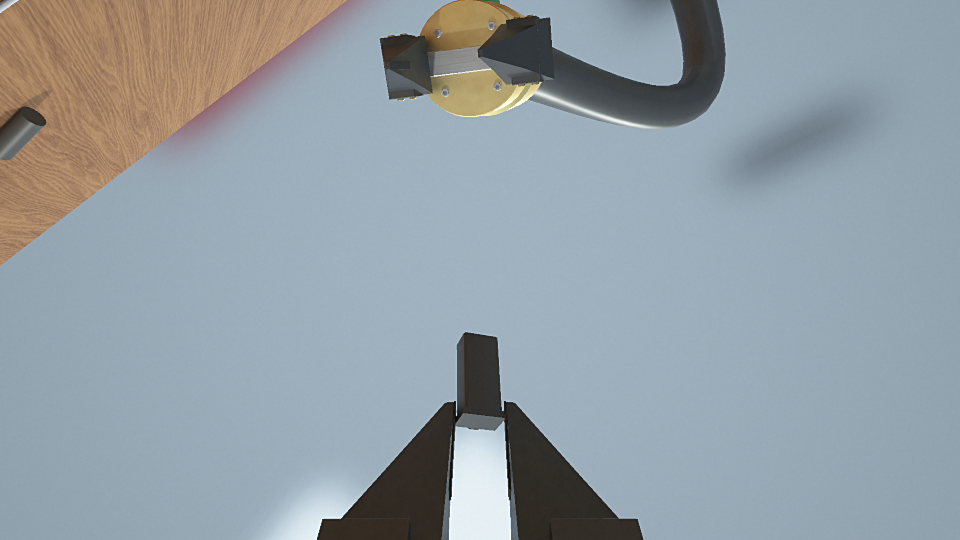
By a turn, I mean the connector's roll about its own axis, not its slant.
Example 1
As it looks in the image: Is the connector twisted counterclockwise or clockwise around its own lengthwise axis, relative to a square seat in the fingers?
clockwise

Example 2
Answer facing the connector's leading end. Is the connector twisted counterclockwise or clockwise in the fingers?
counterclockwise
